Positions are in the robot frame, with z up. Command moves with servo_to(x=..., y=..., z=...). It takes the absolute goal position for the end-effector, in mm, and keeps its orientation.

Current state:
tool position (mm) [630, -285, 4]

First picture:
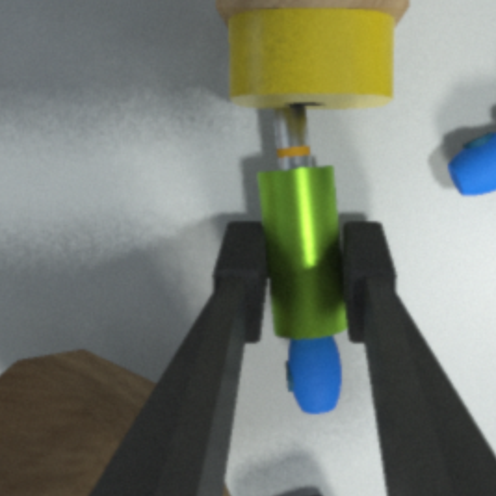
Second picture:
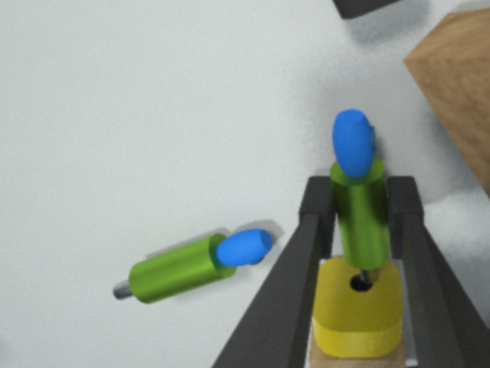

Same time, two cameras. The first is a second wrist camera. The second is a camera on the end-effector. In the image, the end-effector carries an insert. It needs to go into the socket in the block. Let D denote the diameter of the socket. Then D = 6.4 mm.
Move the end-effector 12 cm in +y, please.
servo_to(x=630, y=-165, z=4)
